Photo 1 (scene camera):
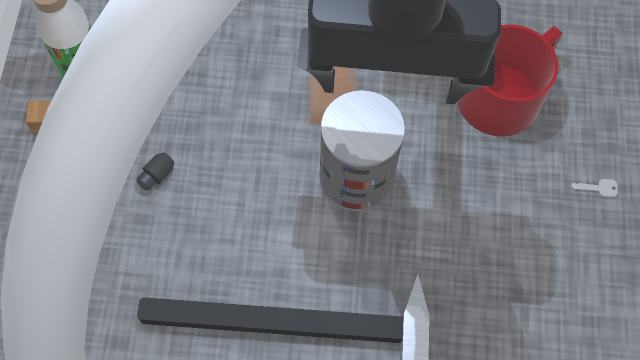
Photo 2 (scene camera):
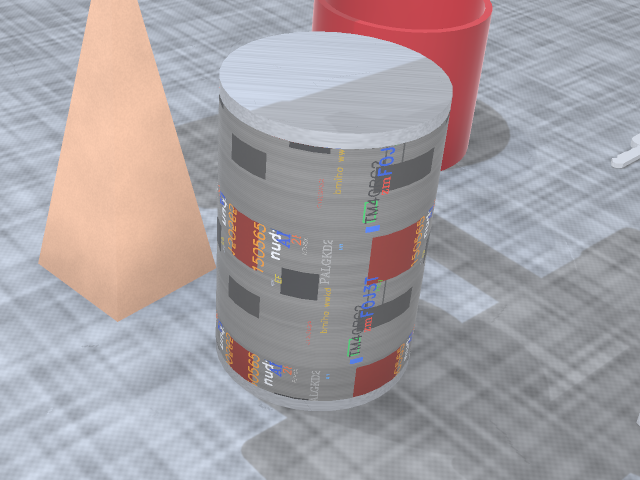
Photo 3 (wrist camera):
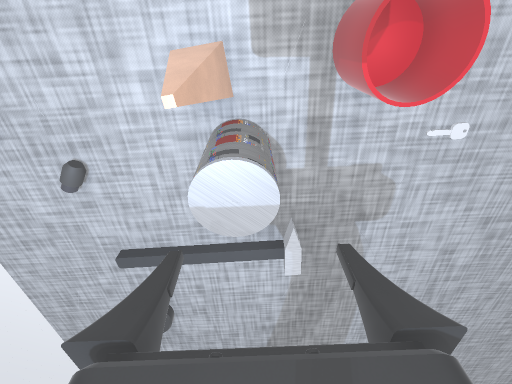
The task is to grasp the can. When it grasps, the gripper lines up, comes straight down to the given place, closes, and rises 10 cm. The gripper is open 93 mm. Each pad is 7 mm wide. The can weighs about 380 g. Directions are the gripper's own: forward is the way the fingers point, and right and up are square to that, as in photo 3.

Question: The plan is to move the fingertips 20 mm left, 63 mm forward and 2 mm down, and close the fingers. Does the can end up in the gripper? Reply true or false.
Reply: true

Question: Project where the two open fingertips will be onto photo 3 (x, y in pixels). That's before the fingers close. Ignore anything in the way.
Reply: [177, 201] and [290, 196]

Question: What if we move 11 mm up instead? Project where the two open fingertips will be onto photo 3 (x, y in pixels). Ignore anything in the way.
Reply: [179, 240] and [339, 233]

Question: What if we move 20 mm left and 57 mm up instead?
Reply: [120, 171] and [311, 162]

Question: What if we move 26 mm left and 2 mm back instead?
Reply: [138, 257] and [293, 251]

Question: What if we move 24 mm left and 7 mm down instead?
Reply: [147, 264] and [296, 257]
